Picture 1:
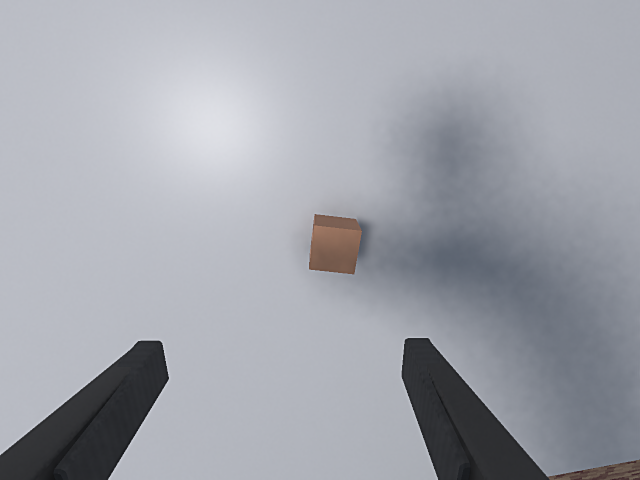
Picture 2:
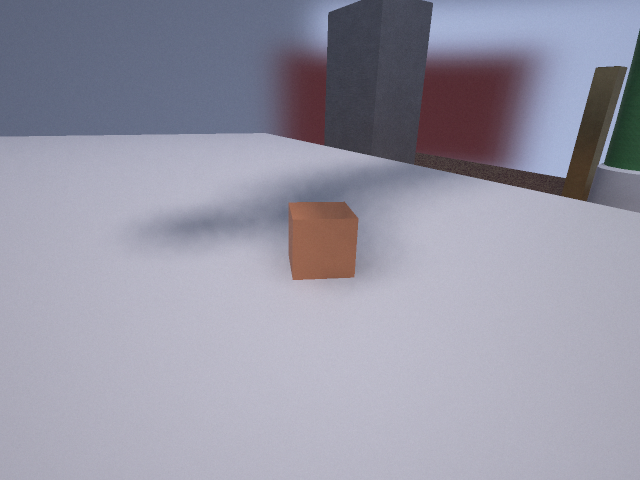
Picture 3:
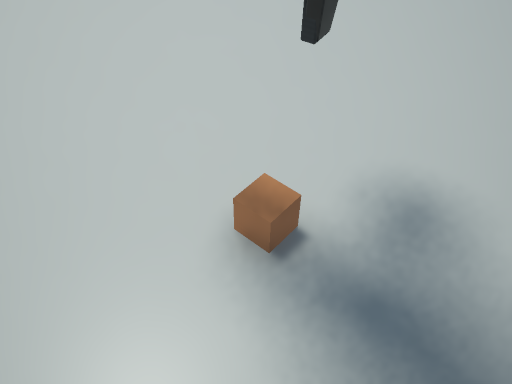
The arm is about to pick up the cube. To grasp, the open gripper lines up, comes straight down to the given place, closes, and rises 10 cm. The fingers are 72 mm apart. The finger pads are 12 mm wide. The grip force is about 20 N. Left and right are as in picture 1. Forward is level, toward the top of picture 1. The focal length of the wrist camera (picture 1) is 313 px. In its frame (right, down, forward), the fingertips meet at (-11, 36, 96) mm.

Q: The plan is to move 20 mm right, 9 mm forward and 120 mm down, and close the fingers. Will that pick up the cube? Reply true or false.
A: true
